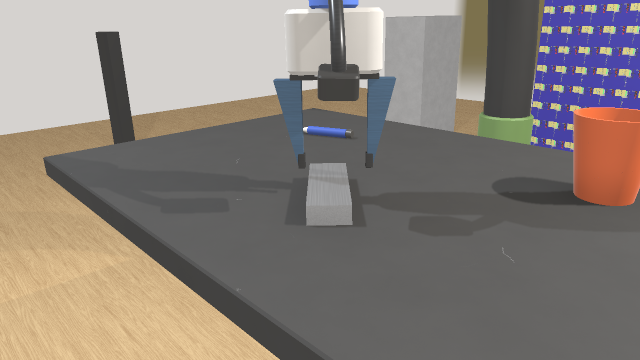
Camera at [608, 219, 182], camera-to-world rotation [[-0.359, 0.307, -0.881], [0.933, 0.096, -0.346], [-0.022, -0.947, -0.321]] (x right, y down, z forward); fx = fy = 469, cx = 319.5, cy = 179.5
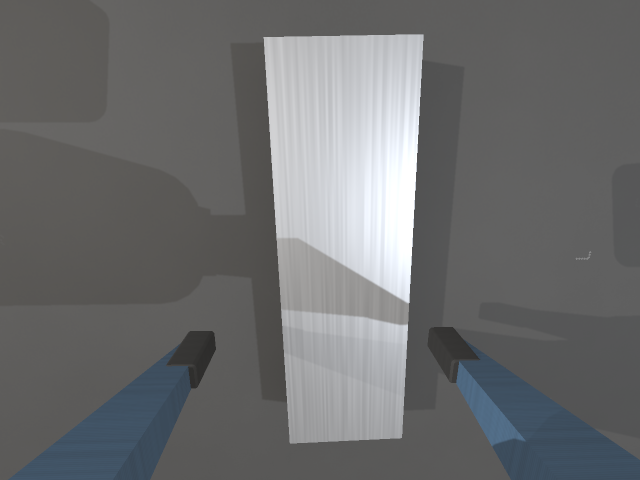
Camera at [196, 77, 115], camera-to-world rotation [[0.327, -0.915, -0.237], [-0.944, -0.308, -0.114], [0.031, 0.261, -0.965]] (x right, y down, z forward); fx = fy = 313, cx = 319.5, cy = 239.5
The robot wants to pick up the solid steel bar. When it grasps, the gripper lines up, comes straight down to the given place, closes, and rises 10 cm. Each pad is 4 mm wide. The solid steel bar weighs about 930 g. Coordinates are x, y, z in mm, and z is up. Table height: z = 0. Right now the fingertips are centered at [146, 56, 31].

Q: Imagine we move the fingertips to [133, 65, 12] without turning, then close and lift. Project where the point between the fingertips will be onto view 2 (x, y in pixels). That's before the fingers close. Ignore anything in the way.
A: [287, 334]

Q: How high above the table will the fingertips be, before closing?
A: 12 mm

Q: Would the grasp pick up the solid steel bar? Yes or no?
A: No

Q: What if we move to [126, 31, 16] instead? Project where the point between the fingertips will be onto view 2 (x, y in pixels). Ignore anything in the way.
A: [366, 379]
